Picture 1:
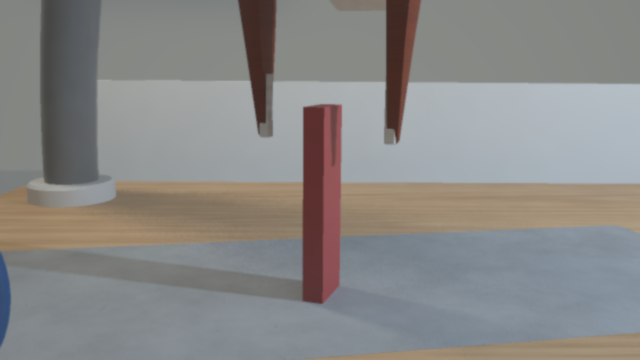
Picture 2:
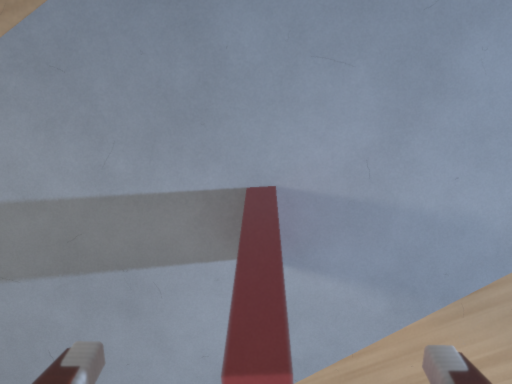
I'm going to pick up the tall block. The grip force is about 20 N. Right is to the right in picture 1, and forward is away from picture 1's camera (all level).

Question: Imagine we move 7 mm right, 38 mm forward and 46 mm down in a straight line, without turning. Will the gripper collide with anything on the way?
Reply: No.
